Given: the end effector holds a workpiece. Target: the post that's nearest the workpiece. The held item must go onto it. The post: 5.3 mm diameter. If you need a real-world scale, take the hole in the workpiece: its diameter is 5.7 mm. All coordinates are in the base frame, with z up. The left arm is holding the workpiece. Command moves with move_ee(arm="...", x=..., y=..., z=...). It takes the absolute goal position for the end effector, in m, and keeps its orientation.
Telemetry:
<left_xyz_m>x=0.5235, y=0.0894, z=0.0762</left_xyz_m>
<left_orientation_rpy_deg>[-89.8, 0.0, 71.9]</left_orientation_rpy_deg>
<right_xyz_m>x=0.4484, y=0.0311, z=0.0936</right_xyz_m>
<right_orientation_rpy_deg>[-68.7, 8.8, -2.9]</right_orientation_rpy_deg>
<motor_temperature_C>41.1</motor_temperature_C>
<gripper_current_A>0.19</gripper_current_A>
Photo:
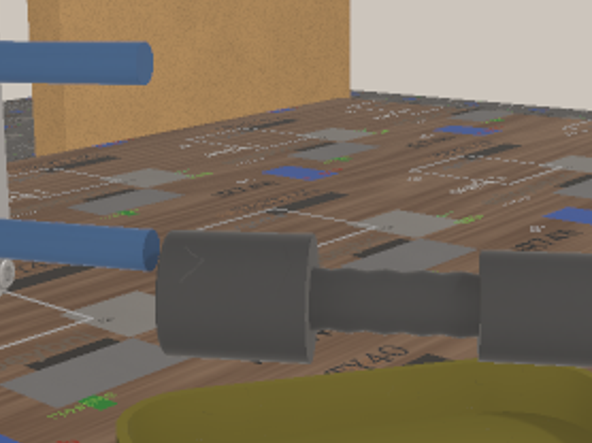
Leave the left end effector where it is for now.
move_ee(arm="left", x=0.5235, y=0.0894, z=0.0762)
